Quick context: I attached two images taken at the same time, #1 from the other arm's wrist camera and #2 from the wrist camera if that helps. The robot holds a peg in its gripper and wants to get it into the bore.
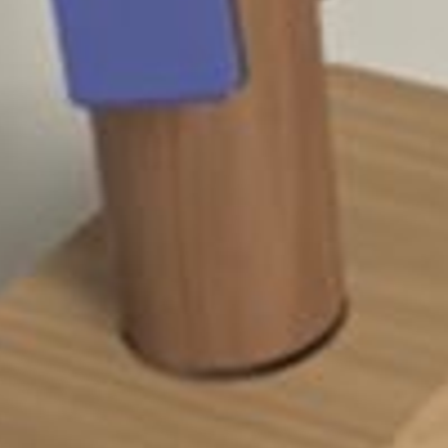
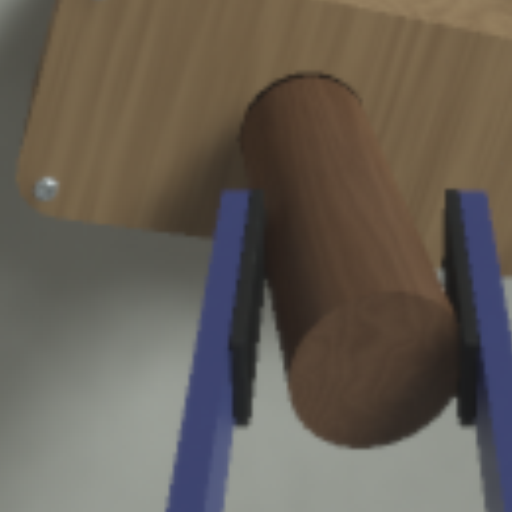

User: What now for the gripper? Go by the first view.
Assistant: It's lined up and straight, so push it straight in.
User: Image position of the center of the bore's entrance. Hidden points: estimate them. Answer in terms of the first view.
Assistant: [233, 312]
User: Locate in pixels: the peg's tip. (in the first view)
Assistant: [232, 299]
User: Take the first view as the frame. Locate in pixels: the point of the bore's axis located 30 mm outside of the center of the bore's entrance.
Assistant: [202, 55]
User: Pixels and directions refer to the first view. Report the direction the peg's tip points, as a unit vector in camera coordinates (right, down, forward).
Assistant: [0.04, 0.87, 0.50]
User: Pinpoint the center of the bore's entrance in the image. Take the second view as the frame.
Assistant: [303, 131]
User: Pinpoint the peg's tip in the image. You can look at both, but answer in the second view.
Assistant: [305, 136]
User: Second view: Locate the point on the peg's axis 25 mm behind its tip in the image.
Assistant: [331, 219]
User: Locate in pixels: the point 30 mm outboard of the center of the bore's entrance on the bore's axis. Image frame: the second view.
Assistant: [336, 232]
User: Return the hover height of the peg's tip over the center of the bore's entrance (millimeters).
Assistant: 2
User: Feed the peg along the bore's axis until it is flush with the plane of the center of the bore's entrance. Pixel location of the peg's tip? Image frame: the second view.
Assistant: [303, 131]
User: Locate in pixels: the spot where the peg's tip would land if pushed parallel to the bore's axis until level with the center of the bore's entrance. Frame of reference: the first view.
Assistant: [234, 312]
